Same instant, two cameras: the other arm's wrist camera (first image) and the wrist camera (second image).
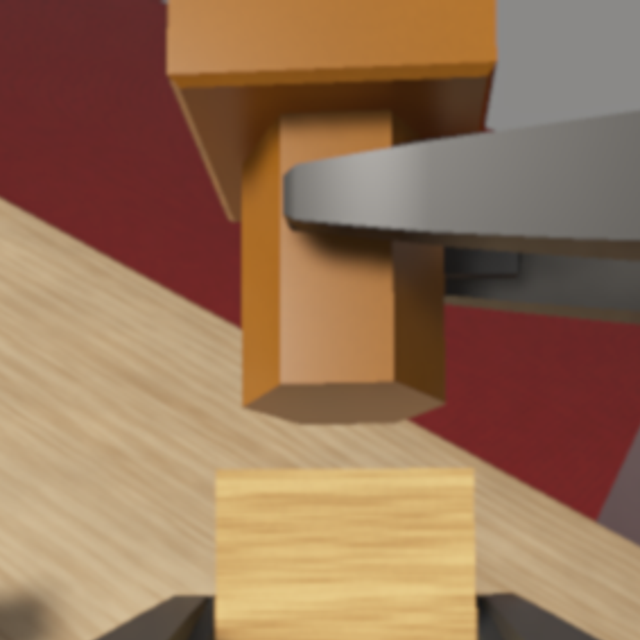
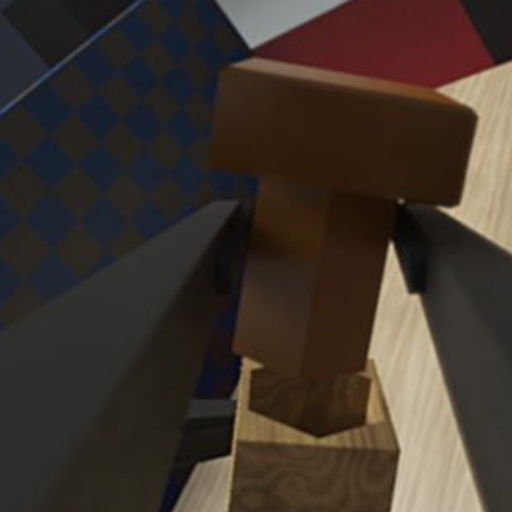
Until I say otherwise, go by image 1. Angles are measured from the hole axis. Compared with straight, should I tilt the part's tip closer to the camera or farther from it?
Farther from the camera.
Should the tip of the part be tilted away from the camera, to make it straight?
Yes
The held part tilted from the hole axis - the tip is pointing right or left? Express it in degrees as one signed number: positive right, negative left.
0
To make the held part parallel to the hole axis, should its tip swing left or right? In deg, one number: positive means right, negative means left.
0
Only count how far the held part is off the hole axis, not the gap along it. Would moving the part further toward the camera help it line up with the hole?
No
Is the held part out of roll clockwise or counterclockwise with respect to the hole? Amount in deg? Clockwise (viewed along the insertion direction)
clockwise, 4 degrees
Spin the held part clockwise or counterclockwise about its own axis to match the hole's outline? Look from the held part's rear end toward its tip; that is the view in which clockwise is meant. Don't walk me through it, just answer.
counterclockwise
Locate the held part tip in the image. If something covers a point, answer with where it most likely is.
(343, 405)
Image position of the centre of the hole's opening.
(343, 481)
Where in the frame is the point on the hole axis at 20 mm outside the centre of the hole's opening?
(342, 327)
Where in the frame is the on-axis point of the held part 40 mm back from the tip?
(340, 100)
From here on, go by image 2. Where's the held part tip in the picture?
(300, 343)
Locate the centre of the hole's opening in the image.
(314, 393)
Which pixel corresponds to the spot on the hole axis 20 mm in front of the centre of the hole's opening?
(328, 287)
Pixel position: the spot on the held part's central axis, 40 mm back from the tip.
(339, 118)
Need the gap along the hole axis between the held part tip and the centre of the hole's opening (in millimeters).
9.1 mm
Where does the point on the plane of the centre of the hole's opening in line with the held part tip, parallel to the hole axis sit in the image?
(294, 391)
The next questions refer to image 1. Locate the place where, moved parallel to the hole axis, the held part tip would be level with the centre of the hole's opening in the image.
(343, 478)
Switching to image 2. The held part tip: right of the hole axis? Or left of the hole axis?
left
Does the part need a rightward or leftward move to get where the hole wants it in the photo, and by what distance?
Rightward, 3.5 mm
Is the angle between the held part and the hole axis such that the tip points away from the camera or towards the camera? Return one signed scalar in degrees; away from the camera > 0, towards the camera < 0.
0
